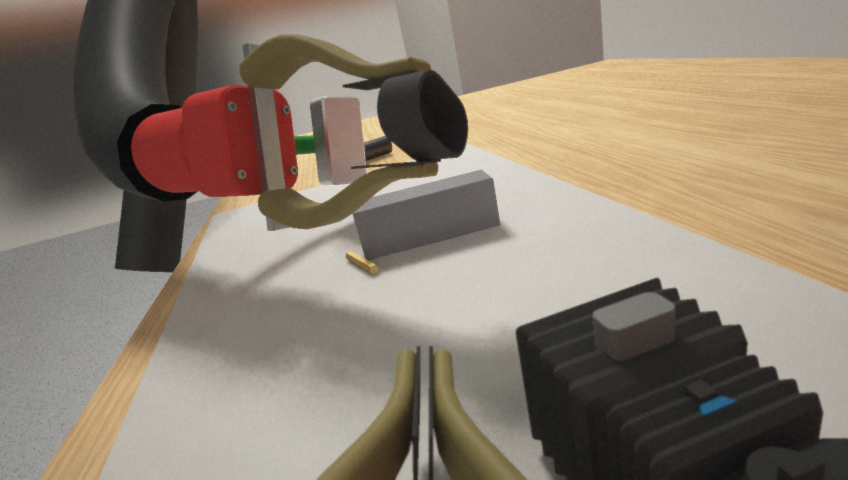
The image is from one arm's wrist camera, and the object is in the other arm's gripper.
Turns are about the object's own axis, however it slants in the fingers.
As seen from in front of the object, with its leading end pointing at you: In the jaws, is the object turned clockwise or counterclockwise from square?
clockwise
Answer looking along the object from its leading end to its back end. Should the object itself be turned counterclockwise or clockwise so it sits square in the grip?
counterclockwise
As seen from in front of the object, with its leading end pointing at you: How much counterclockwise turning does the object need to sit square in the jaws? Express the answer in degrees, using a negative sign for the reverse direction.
28
